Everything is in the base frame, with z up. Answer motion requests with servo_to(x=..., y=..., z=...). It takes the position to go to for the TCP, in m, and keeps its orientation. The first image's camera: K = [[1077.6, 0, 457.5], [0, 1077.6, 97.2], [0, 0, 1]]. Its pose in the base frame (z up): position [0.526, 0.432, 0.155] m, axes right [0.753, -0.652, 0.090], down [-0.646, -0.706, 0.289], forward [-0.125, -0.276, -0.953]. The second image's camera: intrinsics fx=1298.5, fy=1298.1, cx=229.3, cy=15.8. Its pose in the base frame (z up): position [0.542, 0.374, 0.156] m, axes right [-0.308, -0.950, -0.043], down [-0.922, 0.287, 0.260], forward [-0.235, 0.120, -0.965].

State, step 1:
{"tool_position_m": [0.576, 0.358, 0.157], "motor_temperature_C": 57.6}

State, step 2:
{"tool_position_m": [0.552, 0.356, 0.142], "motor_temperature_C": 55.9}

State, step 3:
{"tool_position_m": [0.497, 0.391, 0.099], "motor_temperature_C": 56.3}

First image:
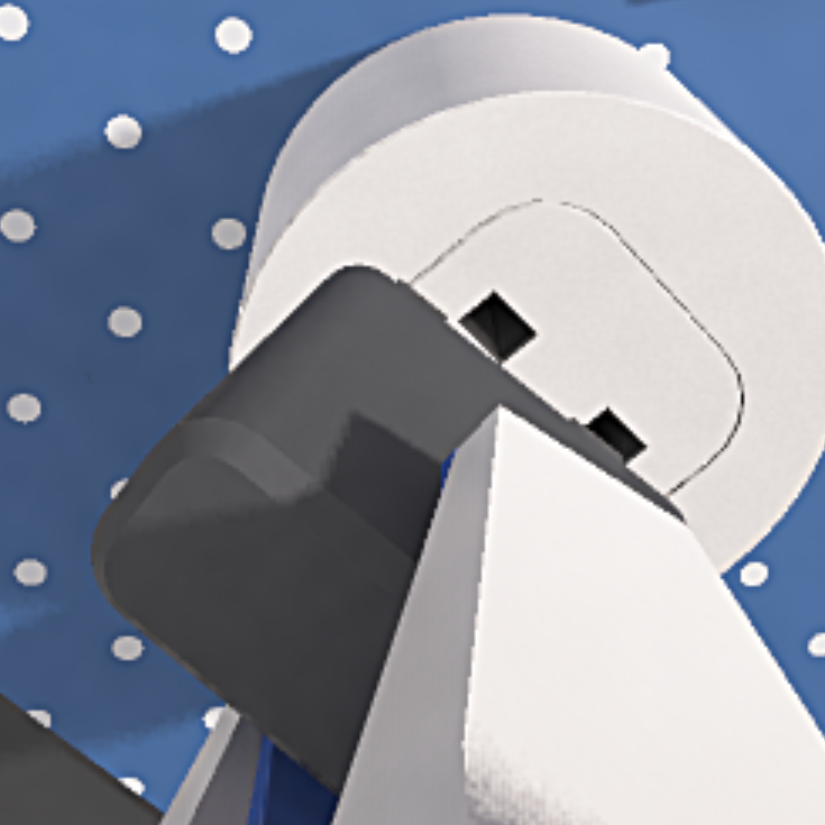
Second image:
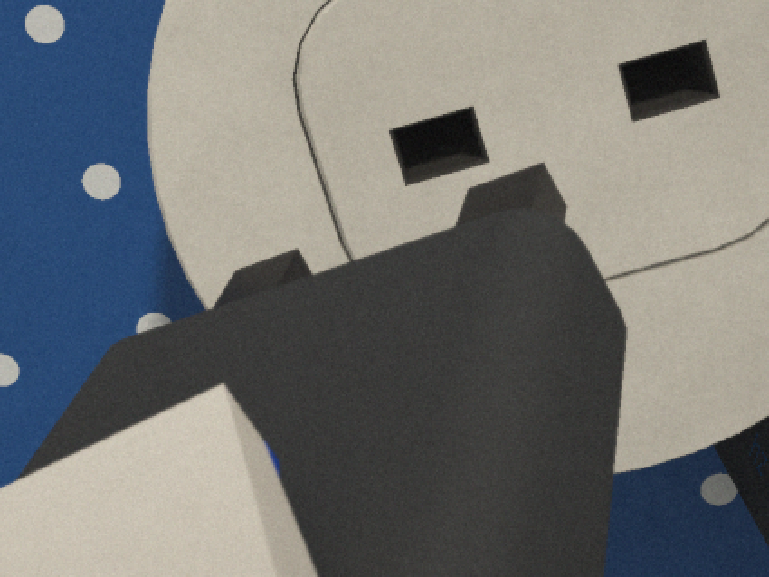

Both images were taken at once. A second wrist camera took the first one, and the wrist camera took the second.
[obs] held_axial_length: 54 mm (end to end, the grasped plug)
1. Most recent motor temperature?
56.3 C
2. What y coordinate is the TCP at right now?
0.391
